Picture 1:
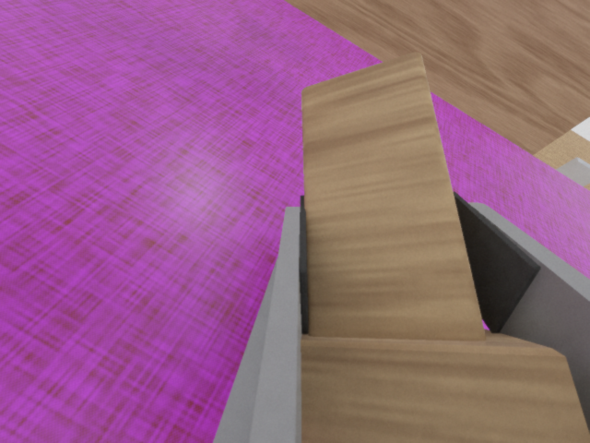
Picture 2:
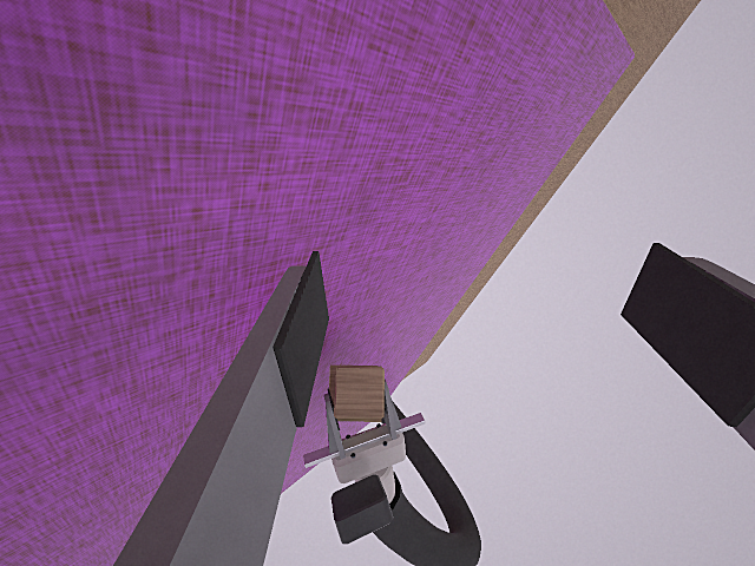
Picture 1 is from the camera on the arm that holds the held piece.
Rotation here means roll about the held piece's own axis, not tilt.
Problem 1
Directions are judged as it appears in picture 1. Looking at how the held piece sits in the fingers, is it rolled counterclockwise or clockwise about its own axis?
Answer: Counterclockwise
